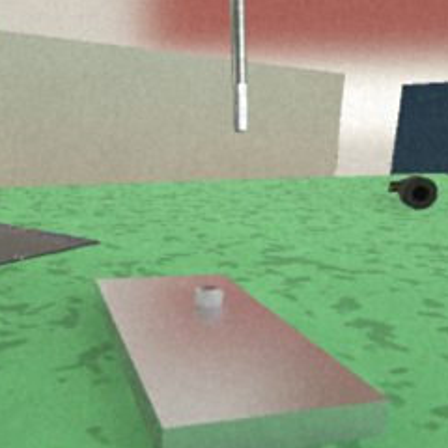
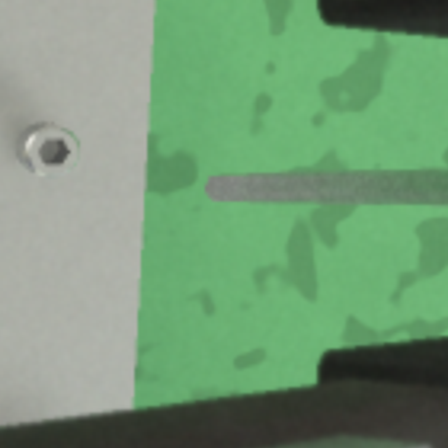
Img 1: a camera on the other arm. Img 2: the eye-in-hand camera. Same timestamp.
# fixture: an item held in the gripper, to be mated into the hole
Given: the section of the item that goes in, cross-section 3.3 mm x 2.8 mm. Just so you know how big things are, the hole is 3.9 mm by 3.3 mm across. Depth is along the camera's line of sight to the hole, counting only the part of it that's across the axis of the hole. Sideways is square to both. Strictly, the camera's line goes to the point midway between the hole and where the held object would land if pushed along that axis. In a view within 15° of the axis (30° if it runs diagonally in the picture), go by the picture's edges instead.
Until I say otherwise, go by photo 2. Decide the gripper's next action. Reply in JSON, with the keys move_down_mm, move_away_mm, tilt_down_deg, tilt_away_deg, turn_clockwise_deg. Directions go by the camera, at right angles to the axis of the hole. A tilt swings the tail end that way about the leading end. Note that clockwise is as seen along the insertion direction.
{"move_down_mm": 3.0, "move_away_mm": -5.3, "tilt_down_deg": 7, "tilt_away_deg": 5, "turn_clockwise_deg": 8}
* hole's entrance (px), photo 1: (209, 287)
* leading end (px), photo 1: (240, 131)
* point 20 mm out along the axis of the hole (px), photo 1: (212, 204)
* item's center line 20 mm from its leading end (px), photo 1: (238, 38)
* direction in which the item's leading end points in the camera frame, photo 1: [0.04, 0.99, 0.14]
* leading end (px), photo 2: (217, 188)
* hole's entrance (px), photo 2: (53, 152)
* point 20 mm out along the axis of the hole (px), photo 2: (109, 174)
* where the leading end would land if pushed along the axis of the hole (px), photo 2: (105, 146)
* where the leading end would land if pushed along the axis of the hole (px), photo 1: (231, 285)
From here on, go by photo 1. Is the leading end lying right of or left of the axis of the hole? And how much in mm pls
right, 5 mm
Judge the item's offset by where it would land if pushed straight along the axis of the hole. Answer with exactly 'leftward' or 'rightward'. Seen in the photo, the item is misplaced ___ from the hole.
rightward
